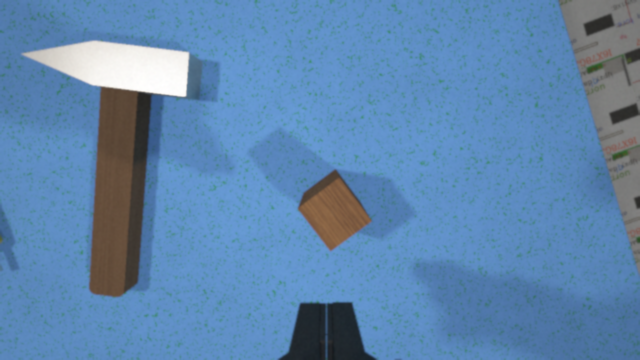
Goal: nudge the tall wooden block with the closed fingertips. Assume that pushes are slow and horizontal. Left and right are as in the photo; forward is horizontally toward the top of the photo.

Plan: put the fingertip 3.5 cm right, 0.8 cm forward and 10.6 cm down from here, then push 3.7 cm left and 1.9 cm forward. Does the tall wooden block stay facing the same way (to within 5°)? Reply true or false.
false
